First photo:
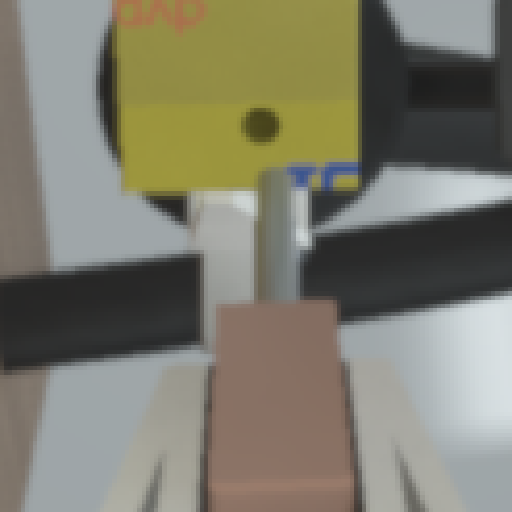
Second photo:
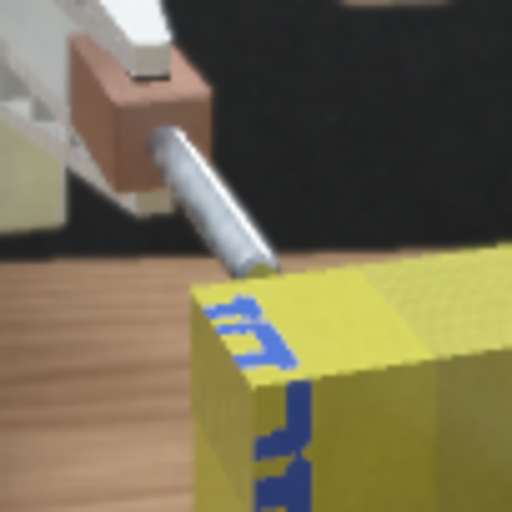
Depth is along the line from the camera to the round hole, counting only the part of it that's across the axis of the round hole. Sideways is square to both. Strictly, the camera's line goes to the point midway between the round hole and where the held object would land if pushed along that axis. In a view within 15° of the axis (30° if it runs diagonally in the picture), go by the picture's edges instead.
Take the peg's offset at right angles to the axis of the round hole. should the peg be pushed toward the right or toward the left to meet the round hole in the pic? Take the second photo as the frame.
toward the left
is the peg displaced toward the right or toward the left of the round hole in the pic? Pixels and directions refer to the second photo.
toward the right
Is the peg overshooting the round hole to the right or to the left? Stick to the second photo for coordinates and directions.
right
